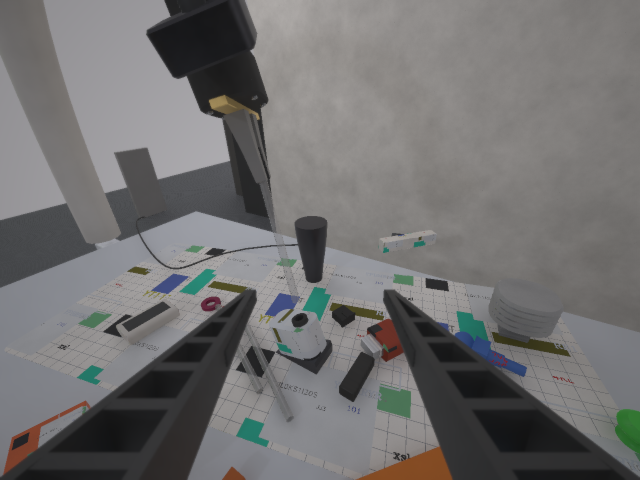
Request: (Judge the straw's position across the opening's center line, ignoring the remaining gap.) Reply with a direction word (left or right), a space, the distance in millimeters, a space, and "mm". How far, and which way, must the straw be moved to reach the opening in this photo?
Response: left 3.2 mm

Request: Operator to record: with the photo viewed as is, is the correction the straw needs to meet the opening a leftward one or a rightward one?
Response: Leftward

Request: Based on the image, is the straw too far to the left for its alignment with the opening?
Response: No

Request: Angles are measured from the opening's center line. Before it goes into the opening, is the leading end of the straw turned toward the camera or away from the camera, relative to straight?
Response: toward

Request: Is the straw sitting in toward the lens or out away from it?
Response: in

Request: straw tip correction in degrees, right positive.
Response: 5

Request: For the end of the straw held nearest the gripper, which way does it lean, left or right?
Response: right

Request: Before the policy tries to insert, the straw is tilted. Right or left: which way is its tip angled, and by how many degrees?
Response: Left, 5 degrees
